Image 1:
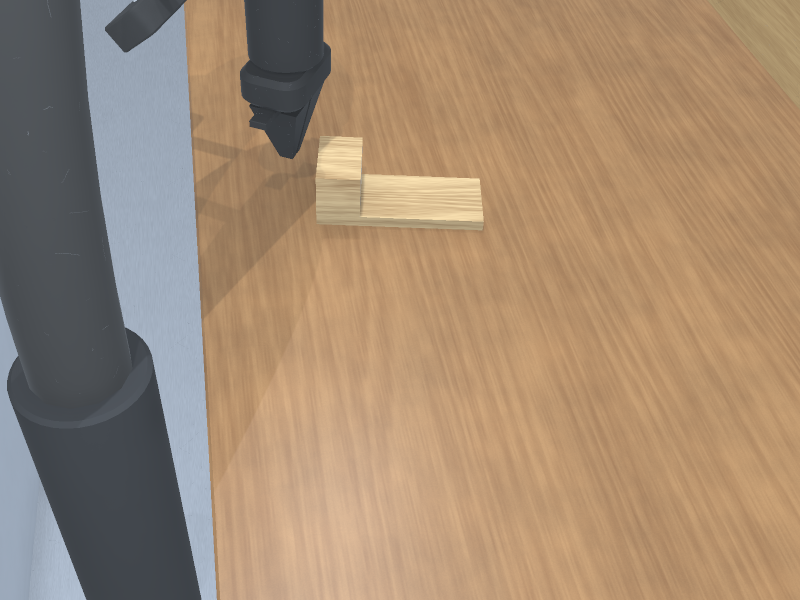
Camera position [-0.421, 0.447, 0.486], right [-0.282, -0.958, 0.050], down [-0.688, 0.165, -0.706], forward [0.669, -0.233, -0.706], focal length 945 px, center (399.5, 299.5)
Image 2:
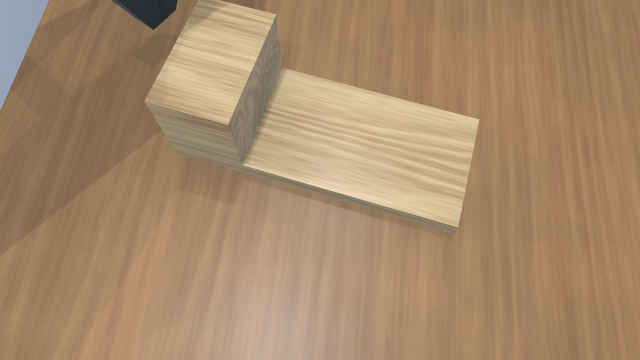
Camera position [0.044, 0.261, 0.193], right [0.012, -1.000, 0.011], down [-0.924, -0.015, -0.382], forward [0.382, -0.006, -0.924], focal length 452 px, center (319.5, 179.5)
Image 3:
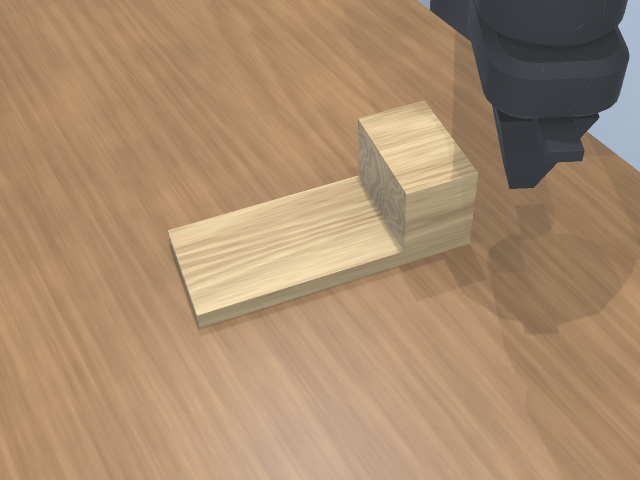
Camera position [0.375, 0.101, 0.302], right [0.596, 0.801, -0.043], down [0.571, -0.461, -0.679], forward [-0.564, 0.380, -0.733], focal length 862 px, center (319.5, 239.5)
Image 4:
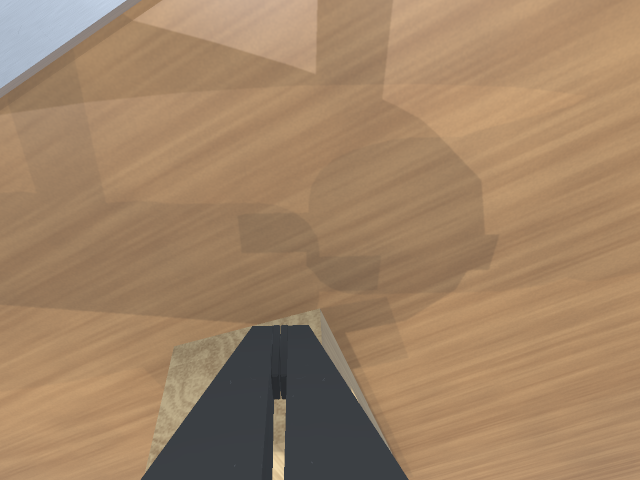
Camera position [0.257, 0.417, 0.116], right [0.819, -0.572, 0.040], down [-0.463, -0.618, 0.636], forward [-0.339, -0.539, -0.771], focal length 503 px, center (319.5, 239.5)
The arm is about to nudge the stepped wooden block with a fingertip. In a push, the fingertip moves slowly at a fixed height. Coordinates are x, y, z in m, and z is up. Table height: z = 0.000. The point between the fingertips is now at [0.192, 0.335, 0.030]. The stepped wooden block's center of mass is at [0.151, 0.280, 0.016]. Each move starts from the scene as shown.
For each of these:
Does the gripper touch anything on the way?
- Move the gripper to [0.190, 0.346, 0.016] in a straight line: No.
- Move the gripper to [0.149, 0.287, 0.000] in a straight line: Yes.
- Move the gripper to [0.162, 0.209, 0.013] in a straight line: Yes.
